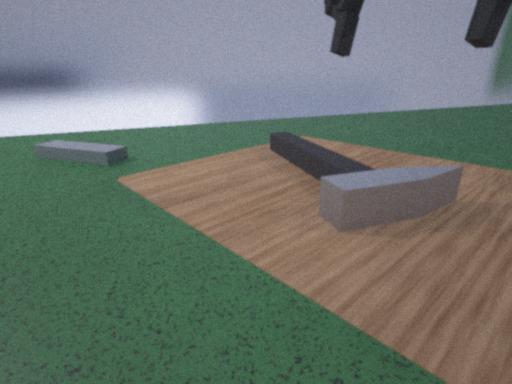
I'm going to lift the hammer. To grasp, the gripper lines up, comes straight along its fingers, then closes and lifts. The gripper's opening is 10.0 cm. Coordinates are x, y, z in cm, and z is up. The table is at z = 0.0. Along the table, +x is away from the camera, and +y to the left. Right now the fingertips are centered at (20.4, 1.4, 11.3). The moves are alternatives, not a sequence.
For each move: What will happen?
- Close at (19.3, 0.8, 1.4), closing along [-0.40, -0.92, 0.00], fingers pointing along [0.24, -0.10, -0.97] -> It slips out of the fingers as they lift.
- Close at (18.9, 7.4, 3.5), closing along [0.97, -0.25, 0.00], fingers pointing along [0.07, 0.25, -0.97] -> The fingers miss it, and close on air.
